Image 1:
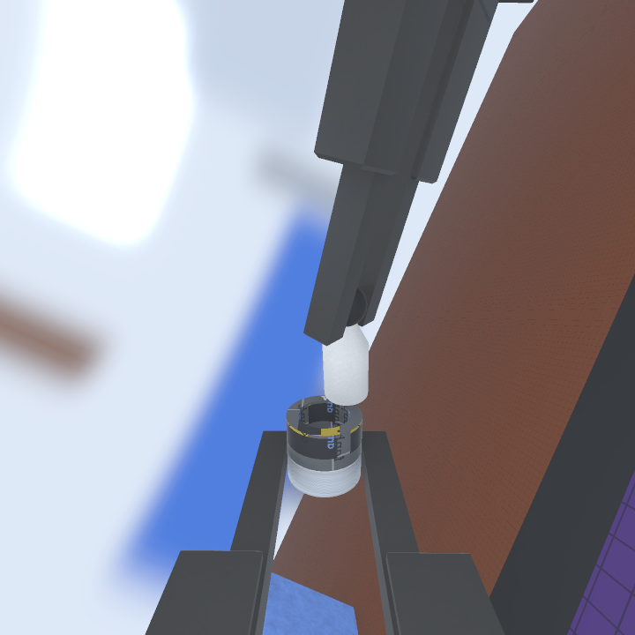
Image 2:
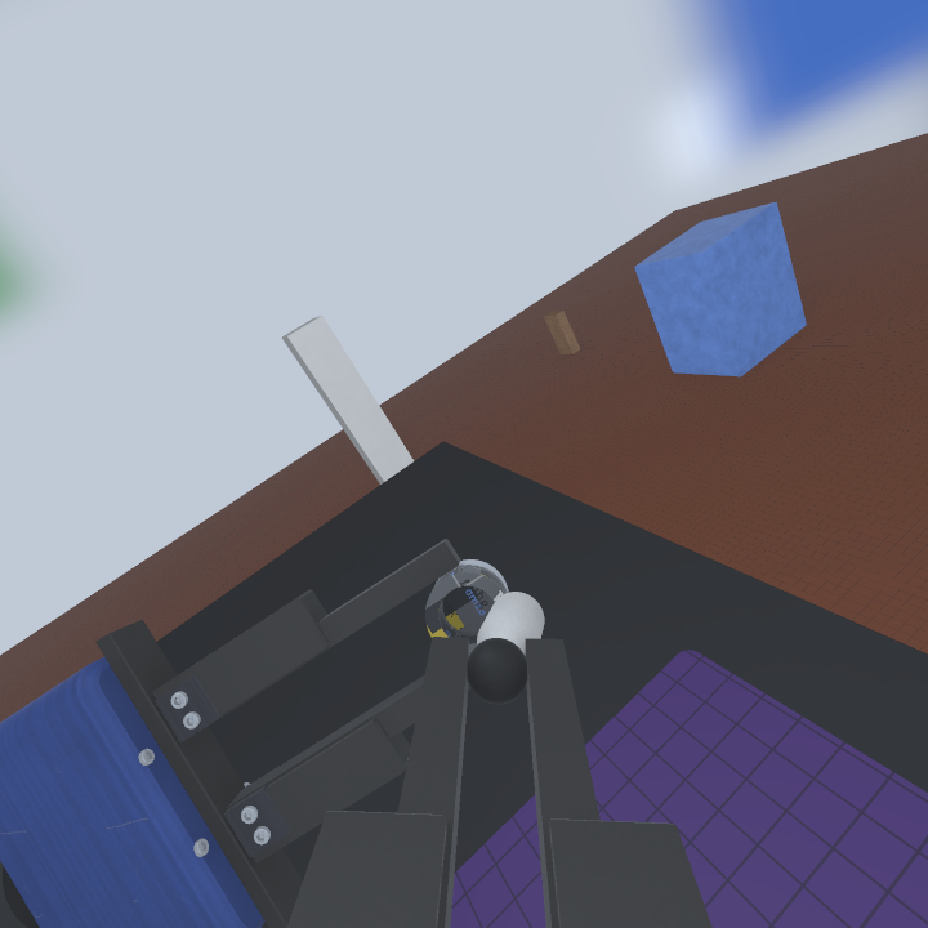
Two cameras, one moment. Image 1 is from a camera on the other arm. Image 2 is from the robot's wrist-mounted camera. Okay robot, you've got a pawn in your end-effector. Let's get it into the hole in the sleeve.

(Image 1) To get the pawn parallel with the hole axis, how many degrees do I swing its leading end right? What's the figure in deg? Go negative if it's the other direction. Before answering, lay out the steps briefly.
Leading end at (346, 392)
20 mm back along its center line: (345, 347)
If it were straight, that would be at (346, 343)
The difference has a component of 1.6 px left
At about 2.73 px/mm, that's 1.6 / 2.73 = 0.6 mm
Its rear end leans asin(0.6 / 20) = 2° that way, so its leading end points right
=> -2
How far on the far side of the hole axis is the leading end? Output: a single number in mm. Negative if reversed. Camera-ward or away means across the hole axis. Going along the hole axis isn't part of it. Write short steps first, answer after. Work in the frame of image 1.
Image 1: leading end at (346, 392), hole at (324, 413)
Image 2: leading end at (517, 617), hole at (467, 615)
Let g be the gap along the axis, d the offset away from image 1's camera, and s the offset to the right in image 1
s ≈ 8.0 mm
In image 1 it looks 8.0 mm out along the axis: 0.86 g + 0.51 d - 0.02 s = 8.0
In image 2 it looks -2.4 mm out along the axis: 0.27 g - 0.64 d + 0.71 s = -2.4
Solving: g = 1.6 mm, d = 13.3 mm
=> +13.3
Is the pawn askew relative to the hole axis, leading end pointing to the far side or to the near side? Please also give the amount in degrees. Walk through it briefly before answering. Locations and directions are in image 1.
Leading end at (346, 392)
20 mm back along its center line: (345, 347)
If it were straight, that would be at (346, 343)
The difference has a component of 3.4 px to the near side
At about 0.96 px/mm, that's 3.4 / 0.96 = 3.5 mm
Its rear end leans asin(3.5 / 20) = 10° that way, so its leading end points to the far side
=> 10 degrees to the far side
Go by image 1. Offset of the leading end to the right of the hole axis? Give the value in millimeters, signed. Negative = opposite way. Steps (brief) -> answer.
Leading end at (346, 392), hole at (324, 413)
Gap along the axis ≈ 1.6 mm
Pushed straight in, it lands at (346, 396)
Its miss has a component of 21.7 px right
Scale that way ≈ 2.7 px/mm
Offset = 21.7 / 2.7 = 8.0 mm
=> +8.0
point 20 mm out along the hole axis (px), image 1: (324, 361)
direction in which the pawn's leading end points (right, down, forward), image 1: [0.05, 0.90, 0.44]
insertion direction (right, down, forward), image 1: [0.01, 0.96, 0.27]
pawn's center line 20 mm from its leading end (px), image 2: (507, 642)
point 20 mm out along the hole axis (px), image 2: (463, 635)
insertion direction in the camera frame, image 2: [0.06, 0.01, 1.00]
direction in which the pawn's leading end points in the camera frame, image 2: [0.23, -0.06, 0.97]
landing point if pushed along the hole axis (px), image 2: (517, 616)
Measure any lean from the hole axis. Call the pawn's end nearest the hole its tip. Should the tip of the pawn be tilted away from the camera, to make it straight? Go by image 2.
Yes
